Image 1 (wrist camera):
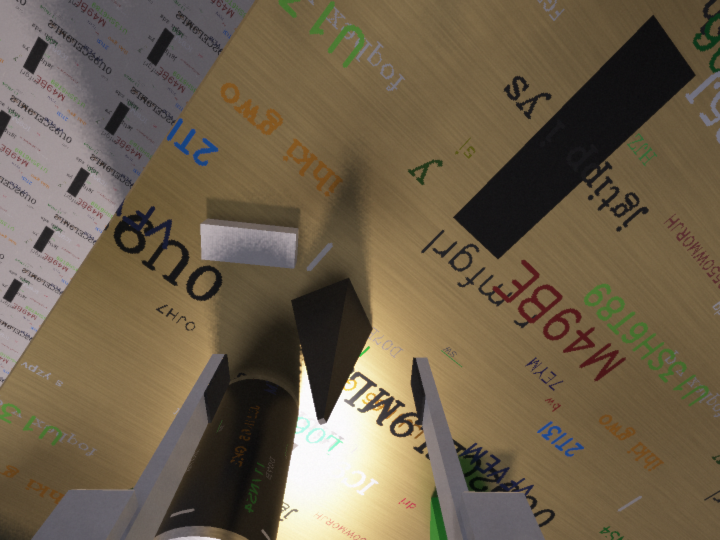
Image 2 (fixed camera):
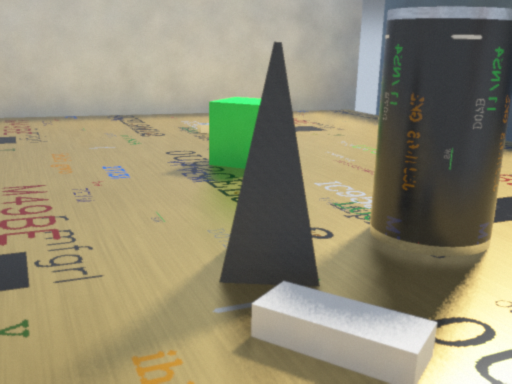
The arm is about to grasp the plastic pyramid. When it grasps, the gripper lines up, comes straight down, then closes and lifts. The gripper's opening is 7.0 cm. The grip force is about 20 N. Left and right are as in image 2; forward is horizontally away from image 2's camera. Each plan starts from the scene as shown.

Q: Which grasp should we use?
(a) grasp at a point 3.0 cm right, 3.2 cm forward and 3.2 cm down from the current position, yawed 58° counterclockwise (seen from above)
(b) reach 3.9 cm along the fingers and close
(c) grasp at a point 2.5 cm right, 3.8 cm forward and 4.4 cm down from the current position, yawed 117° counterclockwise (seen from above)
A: (c)

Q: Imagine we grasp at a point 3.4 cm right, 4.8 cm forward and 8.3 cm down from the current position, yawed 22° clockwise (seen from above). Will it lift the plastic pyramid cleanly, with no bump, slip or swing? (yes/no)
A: no

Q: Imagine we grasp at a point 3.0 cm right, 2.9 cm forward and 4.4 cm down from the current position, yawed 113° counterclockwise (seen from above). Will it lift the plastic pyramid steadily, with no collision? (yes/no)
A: yes

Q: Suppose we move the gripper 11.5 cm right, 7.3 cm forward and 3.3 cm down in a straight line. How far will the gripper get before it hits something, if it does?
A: About 13.3 cm

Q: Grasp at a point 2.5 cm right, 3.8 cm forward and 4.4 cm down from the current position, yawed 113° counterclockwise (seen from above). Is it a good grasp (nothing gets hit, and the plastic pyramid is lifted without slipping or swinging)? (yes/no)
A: yes

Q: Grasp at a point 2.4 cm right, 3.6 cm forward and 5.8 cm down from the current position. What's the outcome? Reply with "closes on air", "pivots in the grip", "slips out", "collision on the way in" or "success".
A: success
